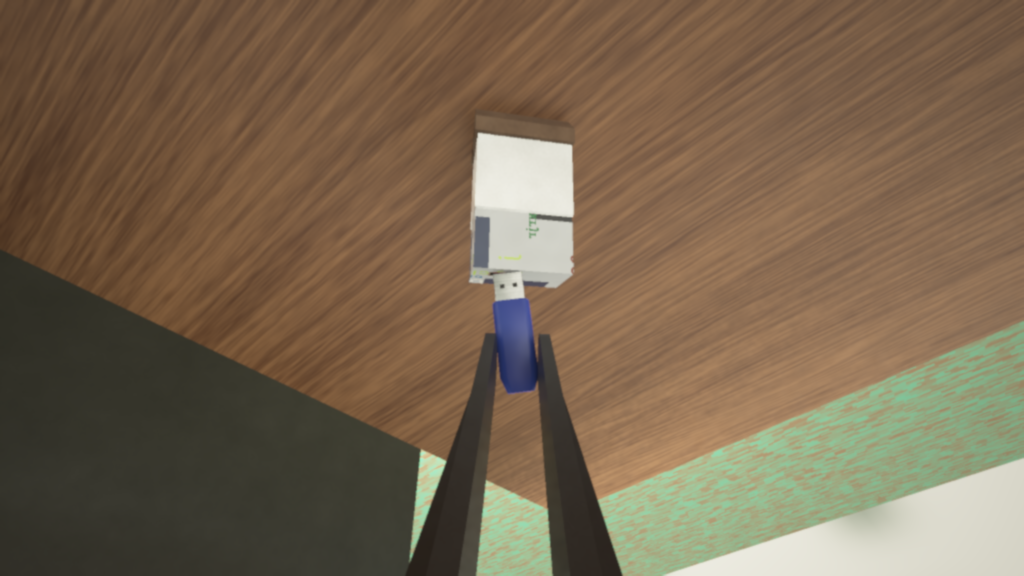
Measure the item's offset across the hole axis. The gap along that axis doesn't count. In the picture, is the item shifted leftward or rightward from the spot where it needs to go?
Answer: It's shifted rightward.

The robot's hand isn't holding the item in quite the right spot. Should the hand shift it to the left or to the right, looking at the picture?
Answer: It should shift it to the left.

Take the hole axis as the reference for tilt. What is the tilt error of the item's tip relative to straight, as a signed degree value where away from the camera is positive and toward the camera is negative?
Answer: +5°

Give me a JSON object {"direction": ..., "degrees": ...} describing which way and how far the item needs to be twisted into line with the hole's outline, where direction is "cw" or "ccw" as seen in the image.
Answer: {"direction": "cw", "degrees": 11}

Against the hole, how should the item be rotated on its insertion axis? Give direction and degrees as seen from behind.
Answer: Clockwise 11°

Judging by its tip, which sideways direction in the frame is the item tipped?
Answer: Left

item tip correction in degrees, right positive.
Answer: 8

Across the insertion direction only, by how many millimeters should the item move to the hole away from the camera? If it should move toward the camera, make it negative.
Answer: +4.1 mm
